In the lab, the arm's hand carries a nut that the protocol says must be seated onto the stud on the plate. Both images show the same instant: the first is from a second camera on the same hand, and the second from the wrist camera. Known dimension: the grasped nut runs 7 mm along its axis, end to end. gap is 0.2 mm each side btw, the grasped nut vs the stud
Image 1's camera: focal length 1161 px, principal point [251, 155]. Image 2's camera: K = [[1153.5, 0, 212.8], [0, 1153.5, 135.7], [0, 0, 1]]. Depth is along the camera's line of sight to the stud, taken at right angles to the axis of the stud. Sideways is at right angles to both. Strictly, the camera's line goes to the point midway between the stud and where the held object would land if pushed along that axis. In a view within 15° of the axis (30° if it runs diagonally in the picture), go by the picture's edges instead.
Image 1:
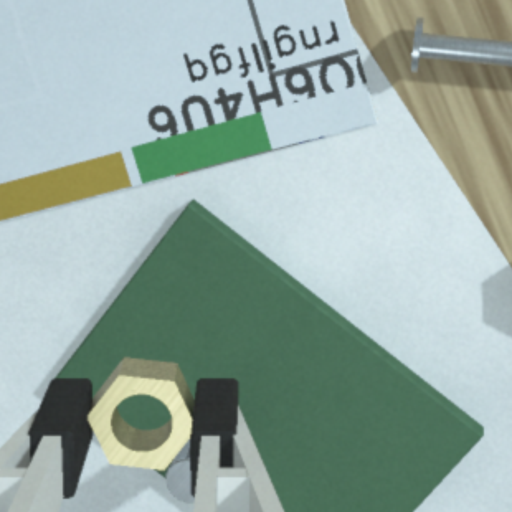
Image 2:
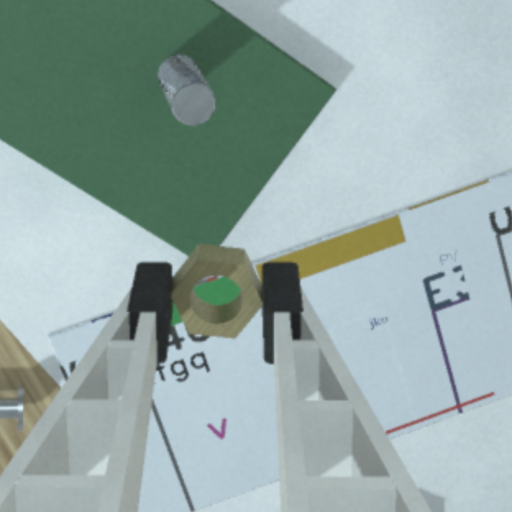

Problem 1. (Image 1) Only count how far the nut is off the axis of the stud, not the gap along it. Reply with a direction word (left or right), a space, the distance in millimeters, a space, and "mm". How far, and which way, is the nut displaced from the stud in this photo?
left 11 mm

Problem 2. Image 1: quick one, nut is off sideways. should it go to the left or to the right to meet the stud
to the right

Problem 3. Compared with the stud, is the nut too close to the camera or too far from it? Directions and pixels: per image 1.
Too close

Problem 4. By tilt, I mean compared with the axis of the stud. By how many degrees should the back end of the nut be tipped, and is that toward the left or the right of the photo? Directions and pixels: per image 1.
9°, toward the left.

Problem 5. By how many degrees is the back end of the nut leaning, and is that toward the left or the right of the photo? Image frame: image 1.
9°, toward the right.

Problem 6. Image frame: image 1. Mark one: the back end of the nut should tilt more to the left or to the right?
left
